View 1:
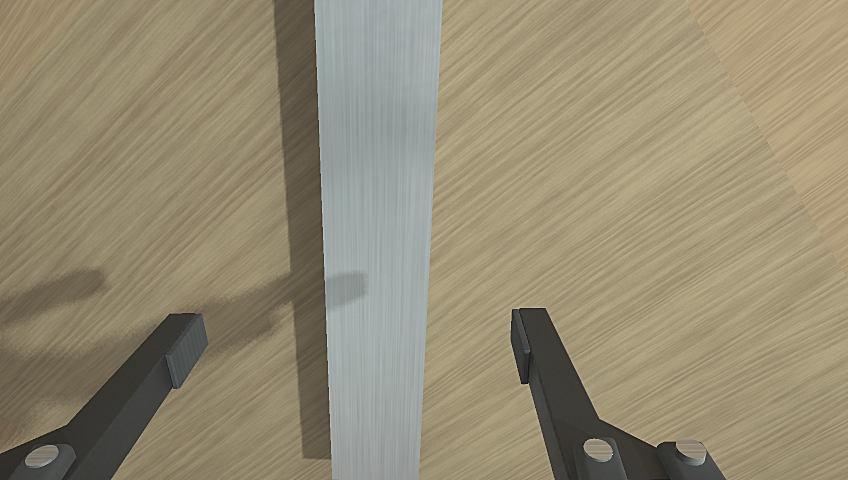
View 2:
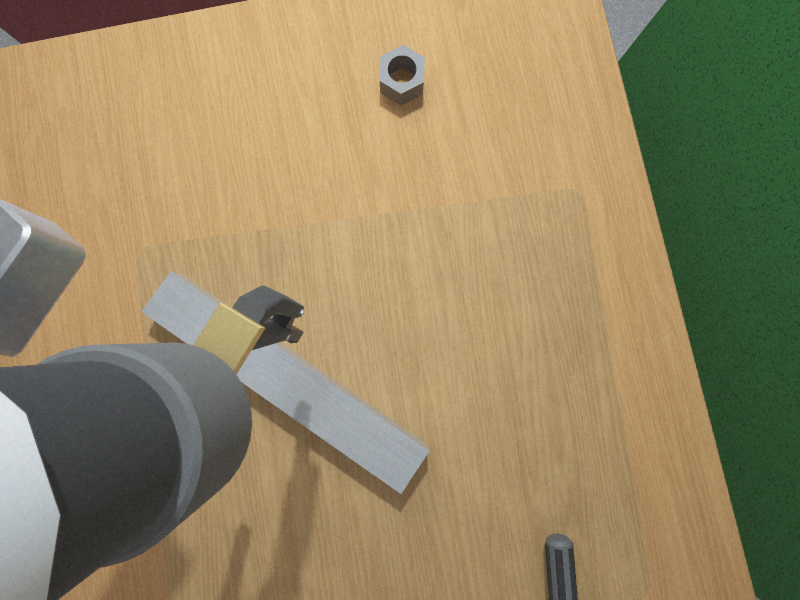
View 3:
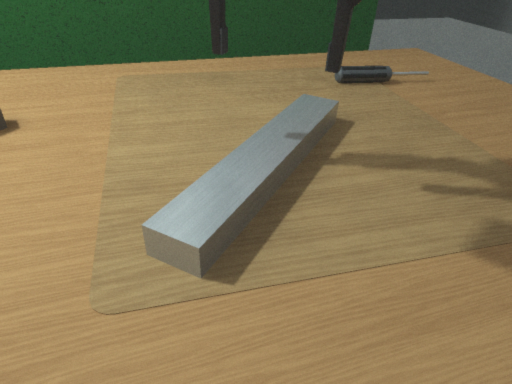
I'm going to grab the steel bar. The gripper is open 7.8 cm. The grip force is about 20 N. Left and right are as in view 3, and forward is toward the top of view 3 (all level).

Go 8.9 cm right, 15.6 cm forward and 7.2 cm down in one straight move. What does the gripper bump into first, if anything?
Nothing
